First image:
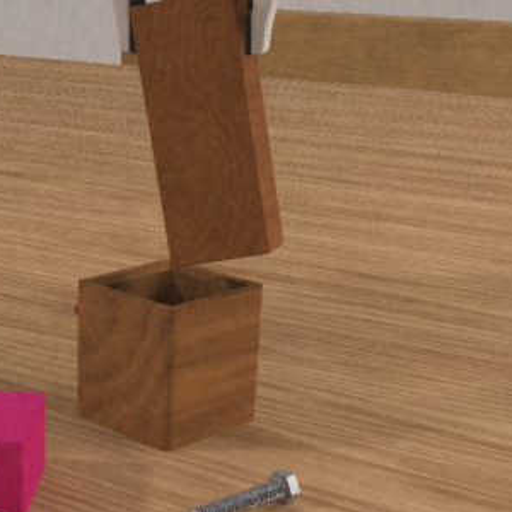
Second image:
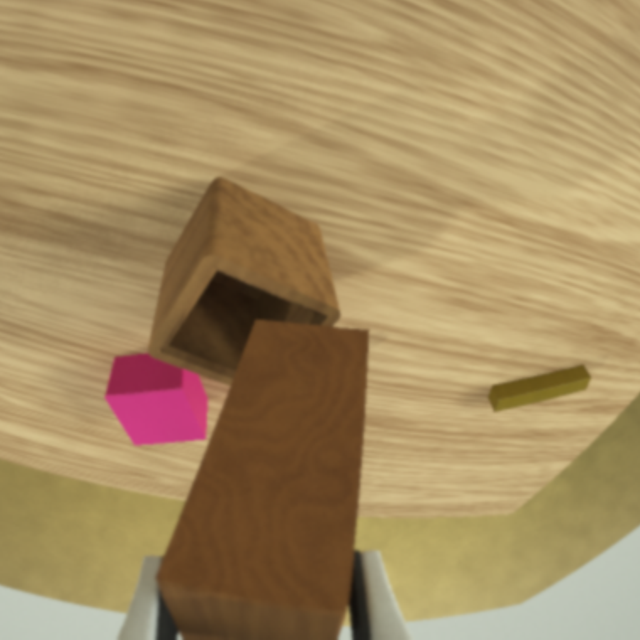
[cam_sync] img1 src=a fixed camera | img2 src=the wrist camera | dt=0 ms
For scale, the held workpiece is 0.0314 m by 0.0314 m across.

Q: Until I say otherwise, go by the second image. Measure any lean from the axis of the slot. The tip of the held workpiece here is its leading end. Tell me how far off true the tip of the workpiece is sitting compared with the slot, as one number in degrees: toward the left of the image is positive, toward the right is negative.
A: -13°

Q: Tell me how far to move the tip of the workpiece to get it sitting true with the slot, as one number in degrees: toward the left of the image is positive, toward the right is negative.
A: 13°

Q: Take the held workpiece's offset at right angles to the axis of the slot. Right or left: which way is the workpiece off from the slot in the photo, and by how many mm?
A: Right, 19.8 mm

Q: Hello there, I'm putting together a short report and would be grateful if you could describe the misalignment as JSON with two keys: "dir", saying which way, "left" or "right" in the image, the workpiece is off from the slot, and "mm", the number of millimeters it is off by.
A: {"dir": "right", "mm": 19.8}

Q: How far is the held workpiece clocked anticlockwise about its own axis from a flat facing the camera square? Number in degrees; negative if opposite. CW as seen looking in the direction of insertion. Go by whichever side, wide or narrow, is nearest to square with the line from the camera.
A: 6

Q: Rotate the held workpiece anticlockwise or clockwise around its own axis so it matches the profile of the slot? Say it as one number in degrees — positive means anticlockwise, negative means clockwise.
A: -32

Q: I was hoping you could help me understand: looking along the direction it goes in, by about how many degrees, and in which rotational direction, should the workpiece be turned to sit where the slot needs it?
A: 32° clockwise

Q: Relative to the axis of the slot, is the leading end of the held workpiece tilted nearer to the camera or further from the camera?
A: Further

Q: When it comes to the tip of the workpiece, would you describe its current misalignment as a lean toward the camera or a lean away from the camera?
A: Away

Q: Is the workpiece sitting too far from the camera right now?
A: Yes
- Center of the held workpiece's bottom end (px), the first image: [229, 255]
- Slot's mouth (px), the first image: [170, 283]
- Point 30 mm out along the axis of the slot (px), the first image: [173, 193]
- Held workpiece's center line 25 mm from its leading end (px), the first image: [217, 178]
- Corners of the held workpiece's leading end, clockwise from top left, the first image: [174, 268], [194, 257], [281, 244], [268, 253]
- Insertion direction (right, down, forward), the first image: [-0.01, 0.93, 0.37]
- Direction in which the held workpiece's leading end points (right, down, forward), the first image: [0.17, 0.97, 0.18]
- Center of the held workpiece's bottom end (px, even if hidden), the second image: [310, 367]
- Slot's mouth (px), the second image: [241, 335]
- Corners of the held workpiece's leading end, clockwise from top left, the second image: [258, 320], [366, 330], [356, 408], [260, 398]
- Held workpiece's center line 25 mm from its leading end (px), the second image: [298, 428]
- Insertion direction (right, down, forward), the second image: [-0.03, -0.53, 0.85]
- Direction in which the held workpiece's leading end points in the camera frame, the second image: [0.20, -0.41, 0.89]
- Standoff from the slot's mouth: 0.0117 m
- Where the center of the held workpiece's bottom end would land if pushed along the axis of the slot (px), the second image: [306, 339]
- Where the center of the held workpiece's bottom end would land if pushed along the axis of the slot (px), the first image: [227, 290]
